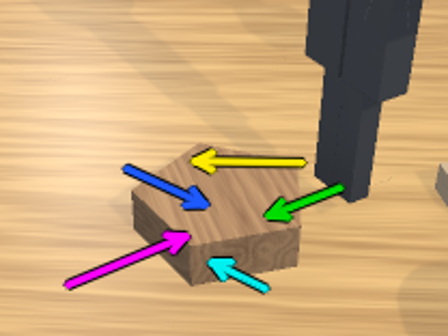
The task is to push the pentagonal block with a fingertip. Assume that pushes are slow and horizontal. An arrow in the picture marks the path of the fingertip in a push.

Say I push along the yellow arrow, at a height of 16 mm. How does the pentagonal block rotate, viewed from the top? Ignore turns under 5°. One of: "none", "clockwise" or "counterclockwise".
counterclockwise
